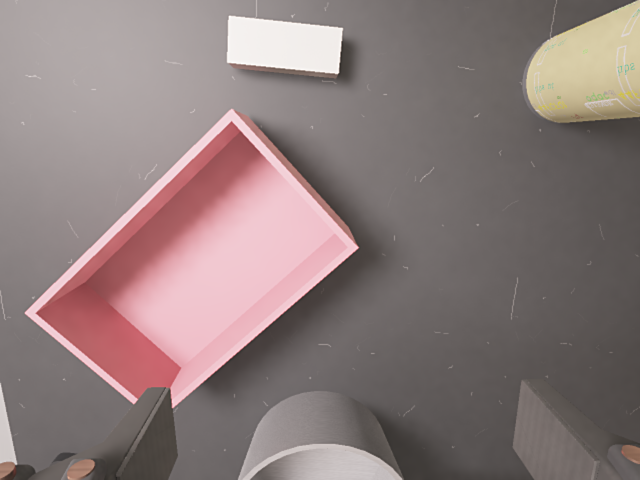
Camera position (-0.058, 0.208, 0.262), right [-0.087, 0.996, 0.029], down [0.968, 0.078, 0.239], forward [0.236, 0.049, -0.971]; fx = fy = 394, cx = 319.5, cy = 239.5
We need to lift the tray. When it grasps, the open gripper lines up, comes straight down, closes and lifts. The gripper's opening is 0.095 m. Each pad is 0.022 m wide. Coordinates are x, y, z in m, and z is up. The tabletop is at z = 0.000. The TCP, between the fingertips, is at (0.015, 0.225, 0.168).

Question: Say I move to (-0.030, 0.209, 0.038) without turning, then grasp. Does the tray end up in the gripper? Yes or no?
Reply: Yes
